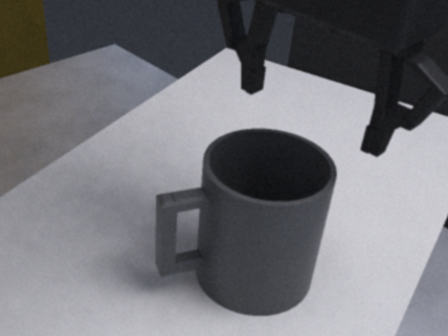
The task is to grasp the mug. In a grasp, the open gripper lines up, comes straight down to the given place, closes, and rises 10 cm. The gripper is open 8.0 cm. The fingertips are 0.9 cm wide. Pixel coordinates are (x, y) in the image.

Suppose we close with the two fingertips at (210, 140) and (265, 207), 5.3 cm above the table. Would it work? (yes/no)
yes
